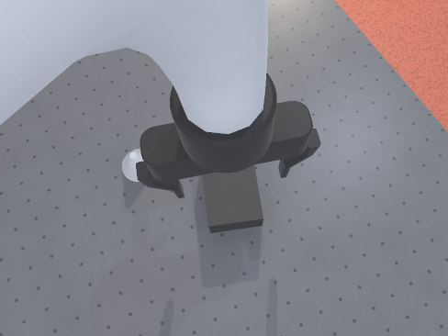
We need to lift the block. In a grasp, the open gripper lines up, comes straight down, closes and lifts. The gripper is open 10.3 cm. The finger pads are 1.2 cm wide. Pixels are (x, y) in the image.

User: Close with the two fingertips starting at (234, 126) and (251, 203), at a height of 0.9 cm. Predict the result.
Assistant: A finger hits the block on the way in.
